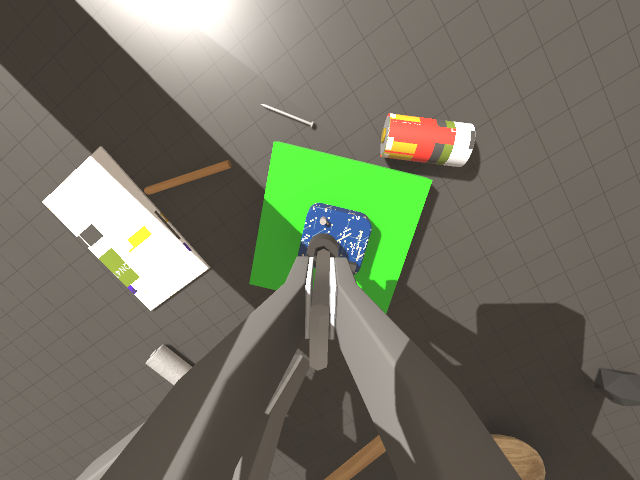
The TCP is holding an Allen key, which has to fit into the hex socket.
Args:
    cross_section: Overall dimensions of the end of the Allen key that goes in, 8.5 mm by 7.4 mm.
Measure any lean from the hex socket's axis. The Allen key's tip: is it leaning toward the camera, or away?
toward
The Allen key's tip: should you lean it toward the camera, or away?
away
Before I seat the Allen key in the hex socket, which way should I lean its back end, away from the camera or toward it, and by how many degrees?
Toward the camera, by 2 degrees.
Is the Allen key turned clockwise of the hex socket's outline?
No.
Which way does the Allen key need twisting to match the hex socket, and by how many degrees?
Clockwise, 11°
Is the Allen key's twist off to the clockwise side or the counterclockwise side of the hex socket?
counterclockwise
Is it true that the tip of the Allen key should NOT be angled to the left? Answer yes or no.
yes
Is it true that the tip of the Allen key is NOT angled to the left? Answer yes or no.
no
